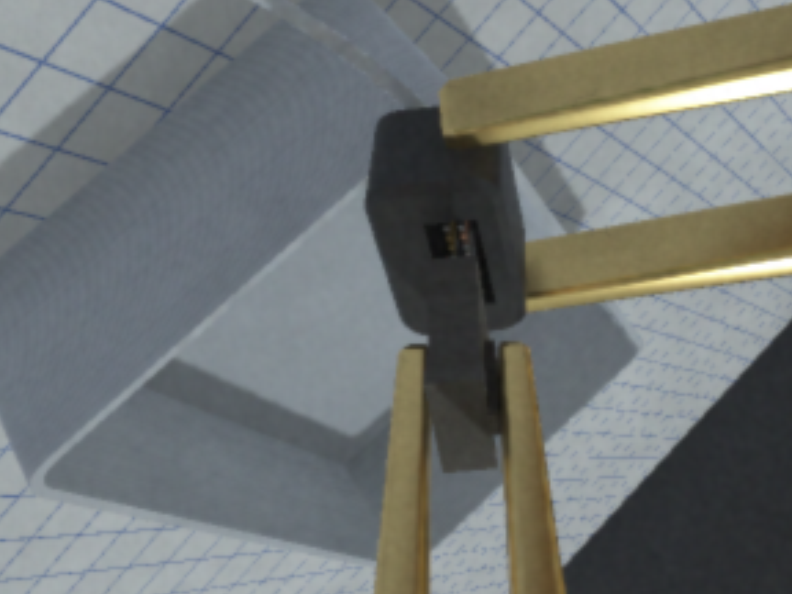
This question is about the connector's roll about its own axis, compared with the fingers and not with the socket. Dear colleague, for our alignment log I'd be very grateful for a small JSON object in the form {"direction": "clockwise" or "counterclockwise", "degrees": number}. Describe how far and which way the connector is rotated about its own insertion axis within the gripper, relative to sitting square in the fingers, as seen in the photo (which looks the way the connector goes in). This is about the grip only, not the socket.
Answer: {"direction": "counterclockwise", "degrees": 5.6}

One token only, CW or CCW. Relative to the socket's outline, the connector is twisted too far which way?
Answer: CW

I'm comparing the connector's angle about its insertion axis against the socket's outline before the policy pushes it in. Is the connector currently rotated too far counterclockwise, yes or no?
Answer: No.

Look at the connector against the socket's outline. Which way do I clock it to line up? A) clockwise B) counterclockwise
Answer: B

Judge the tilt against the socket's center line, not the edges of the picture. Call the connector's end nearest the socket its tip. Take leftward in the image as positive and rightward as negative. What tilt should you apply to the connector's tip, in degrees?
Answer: -2.9°

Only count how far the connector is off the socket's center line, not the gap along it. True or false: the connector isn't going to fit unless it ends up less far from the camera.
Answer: True

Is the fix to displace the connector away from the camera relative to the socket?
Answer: No
